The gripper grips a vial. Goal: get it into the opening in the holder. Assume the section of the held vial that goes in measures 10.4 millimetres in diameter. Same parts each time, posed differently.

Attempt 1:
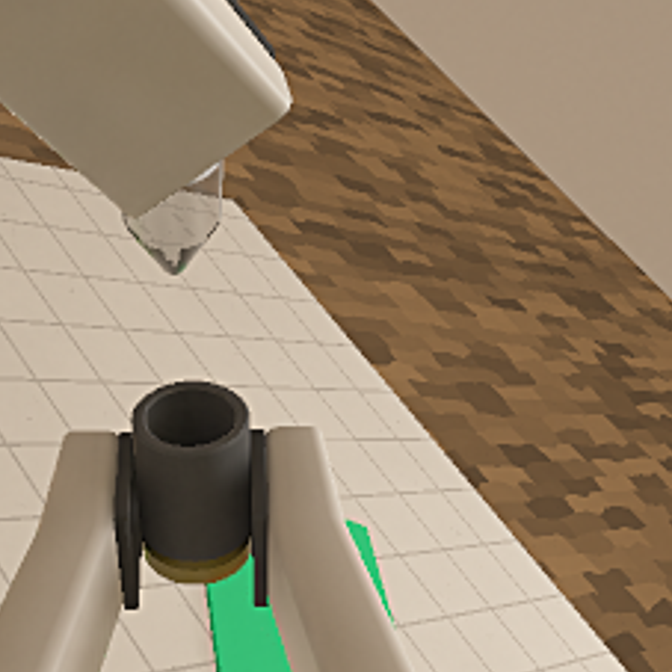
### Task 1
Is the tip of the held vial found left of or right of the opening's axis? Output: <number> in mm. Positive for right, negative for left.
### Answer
-0.9
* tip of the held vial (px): (173, 265)
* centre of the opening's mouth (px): (190, 415)
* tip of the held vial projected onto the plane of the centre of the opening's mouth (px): (183, 427)
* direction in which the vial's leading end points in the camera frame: [-0.02, 0.46, 0.89]

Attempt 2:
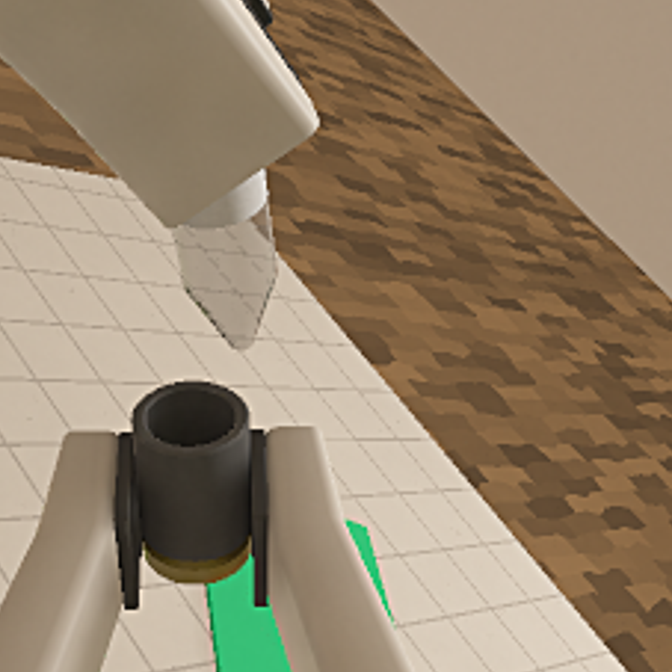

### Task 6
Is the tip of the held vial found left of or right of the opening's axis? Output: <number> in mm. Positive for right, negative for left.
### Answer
+6.3
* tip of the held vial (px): (241, 343)
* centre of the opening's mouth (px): (190, 415)
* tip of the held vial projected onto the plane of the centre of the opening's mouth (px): (243, 436)
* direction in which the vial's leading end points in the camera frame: [0.13, 0.70, 0.71]

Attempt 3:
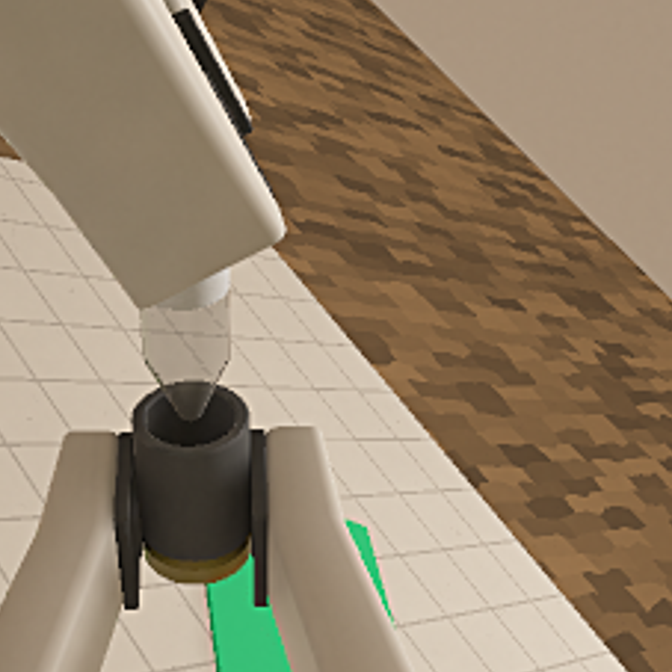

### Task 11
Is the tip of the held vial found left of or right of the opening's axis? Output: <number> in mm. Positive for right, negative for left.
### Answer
0.0
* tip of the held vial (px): (190, 414)
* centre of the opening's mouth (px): (190, 415)
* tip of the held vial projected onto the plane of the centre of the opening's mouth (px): (190, 415)
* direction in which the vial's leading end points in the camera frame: [0.02, 0.73, 0.68]

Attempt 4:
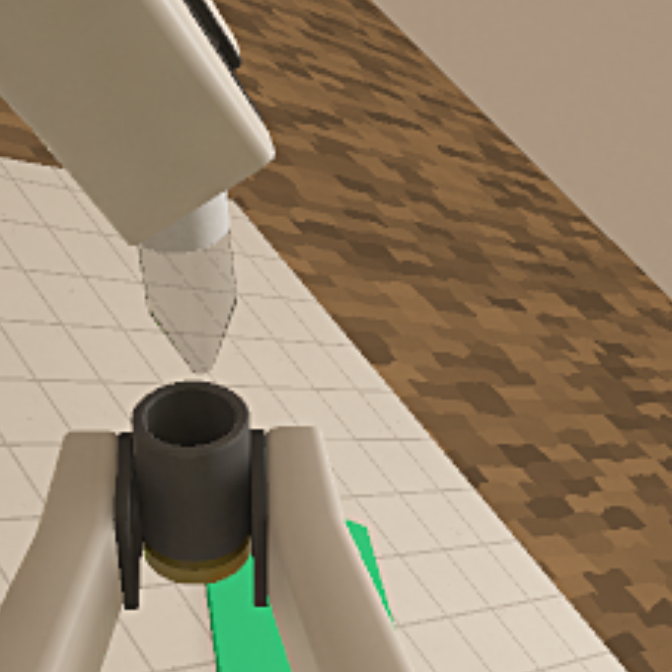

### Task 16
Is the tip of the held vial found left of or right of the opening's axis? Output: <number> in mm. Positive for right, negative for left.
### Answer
+1.7
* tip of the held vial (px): (201, 367)
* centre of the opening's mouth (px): (190, 415)
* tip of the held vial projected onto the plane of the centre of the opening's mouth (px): (204, 413)
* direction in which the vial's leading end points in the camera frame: [0.09, 0.74, 0.66]

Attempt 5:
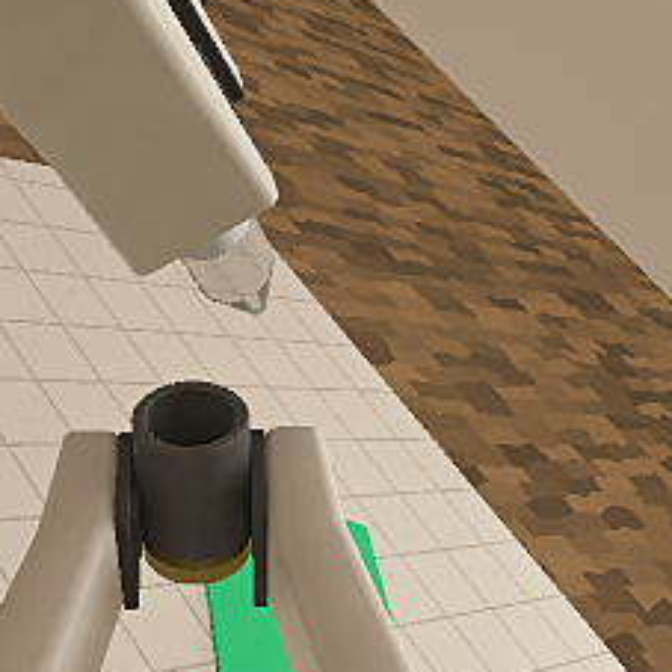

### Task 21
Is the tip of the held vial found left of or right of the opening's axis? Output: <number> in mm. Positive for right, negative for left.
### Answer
+8.8
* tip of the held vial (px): (257, 306)
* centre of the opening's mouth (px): (190, 415)
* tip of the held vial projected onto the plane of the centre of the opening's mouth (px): (257, 325)
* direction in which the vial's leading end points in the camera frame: [0.31, 0.40, 0.86]

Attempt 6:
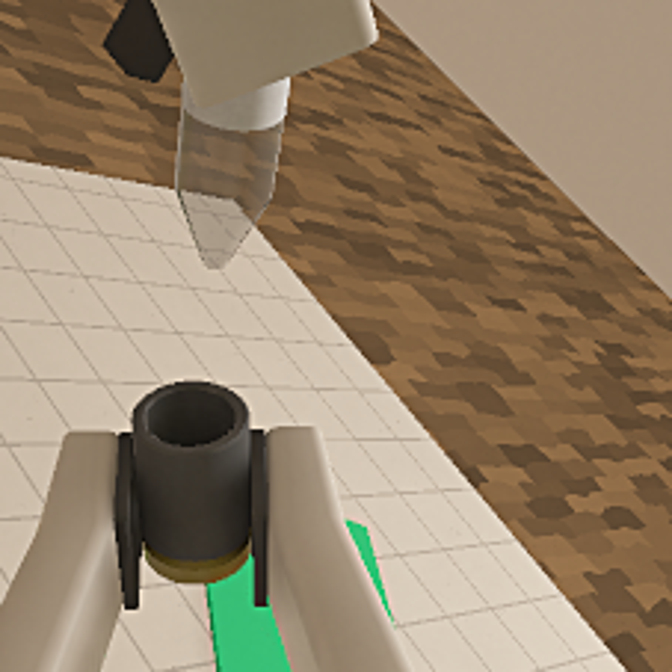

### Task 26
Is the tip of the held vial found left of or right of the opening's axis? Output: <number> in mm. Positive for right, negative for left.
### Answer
+3.6
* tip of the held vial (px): (214, 263)
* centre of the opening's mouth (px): (190, 415)
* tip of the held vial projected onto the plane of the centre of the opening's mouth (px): (220, 424)
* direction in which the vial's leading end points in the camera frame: [-0.12, 0.72, 0.69]

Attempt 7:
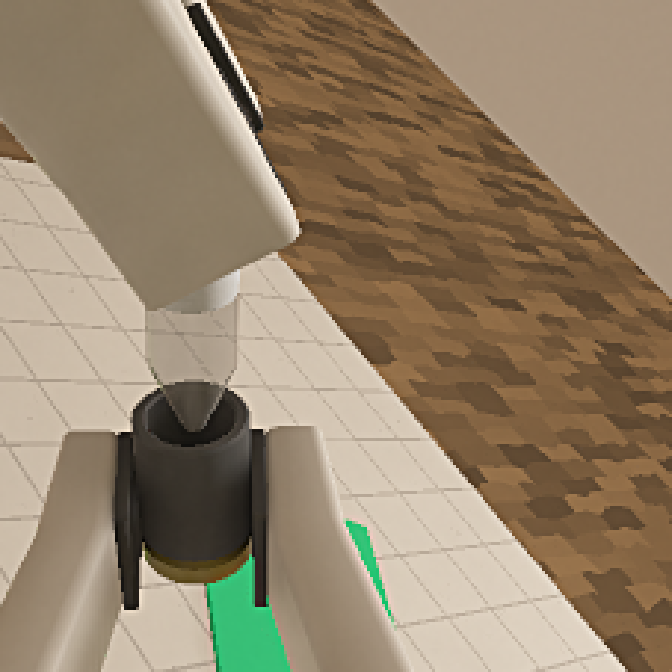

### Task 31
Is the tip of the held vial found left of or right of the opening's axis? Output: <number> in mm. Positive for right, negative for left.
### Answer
+0.4
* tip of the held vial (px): (193, 425)
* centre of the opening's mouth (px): (190, 415)
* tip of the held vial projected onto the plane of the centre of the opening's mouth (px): (194, 437)
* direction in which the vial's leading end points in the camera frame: [-0.01, 0.76, 0.65]

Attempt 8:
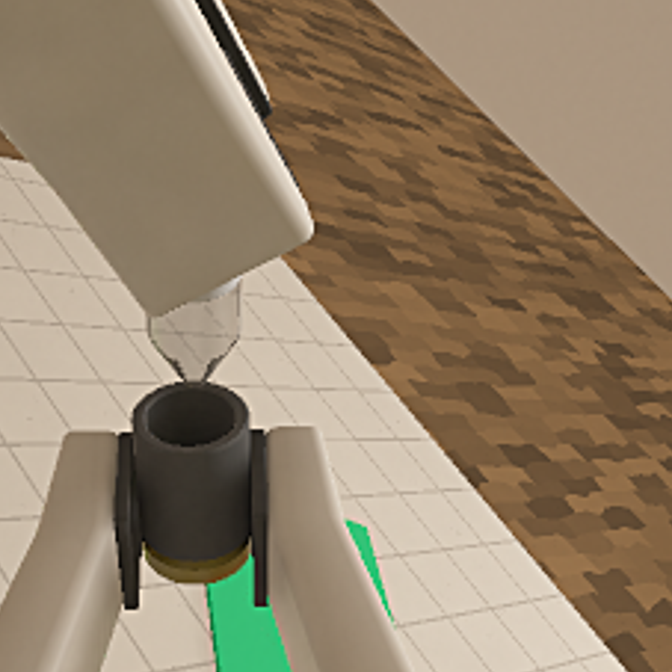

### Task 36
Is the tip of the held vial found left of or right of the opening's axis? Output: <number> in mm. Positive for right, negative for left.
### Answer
+0.8
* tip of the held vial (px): (194, 379)
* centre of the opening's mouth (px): (190, 415)
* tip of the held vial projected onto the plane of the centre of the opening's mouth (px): (197, 437)
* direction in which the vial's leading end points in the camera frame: [-0.02, 0.55, 0.84]
